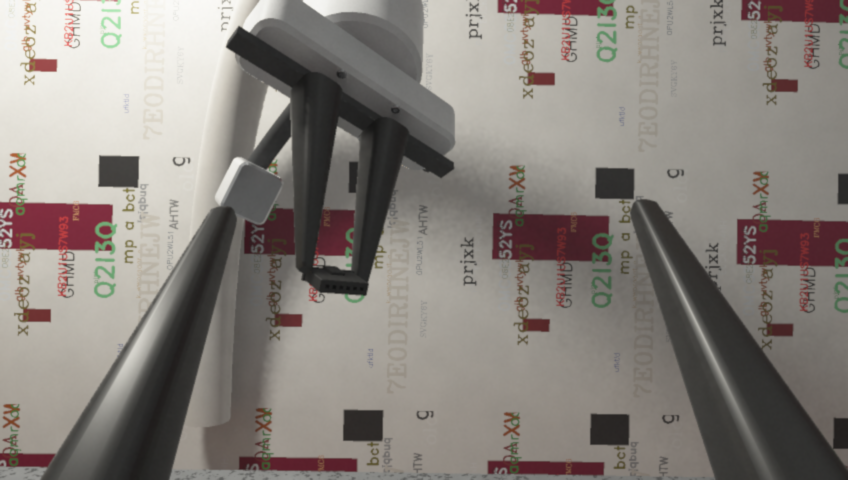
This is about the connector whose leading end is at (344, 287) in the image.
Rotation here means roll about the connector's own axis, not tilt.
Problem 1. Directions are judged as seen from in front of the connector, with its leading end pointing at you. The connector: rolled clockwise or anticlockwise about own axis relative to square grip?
anticlockwise
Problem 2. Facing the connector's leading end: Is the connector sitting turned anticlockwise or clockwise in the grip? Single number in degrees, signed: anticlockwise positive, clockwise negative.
17
